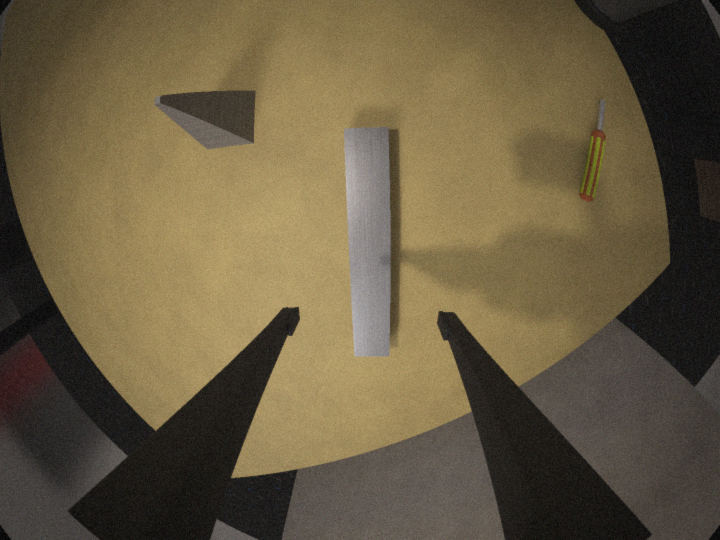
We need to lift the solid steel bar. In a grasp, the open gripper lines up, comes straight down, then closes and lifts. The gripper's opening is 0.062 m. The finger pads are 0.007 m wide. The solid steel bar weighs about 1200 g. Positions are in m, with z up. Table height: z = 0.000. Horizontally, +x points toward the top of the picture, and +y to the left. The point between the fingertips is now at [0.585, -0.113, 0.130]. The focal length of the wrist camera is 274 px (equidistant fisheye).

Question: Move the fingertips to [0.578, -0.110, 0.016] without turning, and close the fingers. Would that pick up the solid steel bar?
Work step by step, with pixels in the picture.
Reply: Open fingertips: [329, 255] and [403, 257]
Their height above the table: 0.016 m
Way in: clear.
The fingers overlap it by 0.007 m from their tips.
Width at the pads: 0.033 m
Once gripped, the pads press on it head-on.
Weight: about 1200 g
Center of mass: [370, 251], 0.003 m horizontally from the middle of where it's gripped
The pads can hold that.
Answer: Yes.

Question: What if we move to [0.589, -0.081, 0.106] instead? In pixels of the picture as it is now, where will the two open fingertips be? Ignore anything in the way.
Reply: [254, 282] and [367, 286]

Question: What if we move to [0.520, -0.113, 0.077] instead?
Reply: [325, 356] and [410, 359]

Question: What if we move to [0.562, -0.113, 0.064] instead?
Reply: [325, 297] and [413, 299]

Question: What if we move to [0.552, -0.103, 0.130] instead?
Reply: [287, 368] and [408, 374]
